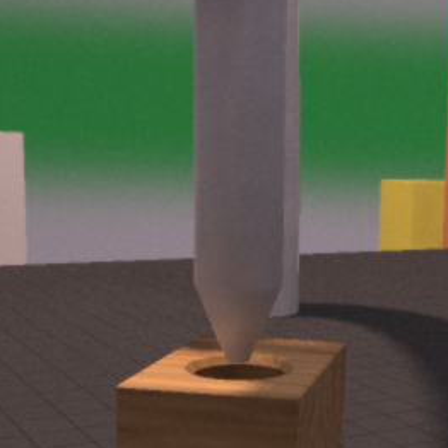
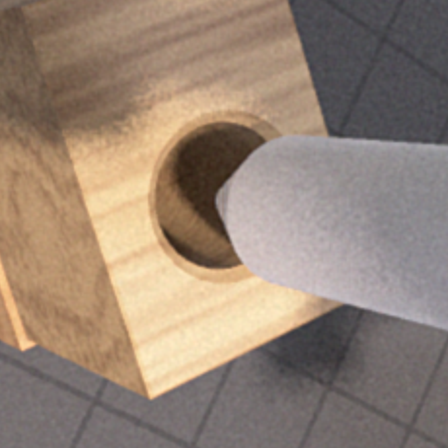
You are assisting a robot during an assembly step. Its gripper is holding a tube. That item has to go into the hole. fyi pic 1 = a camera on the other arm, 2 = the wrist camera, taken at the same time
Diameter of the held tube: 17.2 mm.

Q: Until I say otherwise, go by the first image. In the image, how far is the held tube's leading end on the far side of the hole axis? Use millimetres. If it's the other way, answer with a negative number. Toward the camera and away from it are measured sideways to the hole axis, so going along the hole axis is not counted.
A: -0.2
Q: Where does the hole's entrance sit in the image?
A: [239, 367]
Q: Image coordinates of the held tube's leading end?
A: [237, 360]
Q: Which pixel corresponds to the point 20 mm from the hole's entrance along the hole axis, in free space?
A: [240, 267]
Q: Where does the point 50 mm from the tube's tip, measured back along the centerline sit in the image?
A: [240, 103]
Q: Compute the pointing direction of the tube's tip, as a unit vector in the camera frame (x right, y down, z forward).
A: [-0.03, 0.98, 0.17]
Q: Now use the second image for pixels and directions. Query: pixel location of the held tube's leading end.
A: [231, 200]
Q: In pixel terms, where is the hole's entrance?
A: [227, 196]
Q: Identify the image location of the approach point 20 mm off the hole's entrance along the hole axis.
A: [310, 209]
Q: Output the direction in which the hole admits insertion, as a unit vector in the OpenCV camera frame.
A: [-0.47, 0.00, 0.88]
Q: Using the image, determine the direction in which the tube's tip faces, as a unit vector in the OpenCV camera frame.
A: [-0.47, 0.00, 0.88]
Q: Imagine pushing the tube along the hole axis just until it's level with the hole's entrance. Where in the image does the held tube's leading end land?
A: [226, 199]
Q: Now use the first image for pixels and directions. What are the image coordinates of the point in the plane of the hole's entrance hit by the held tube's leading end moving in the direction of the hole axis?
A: [237, 367]
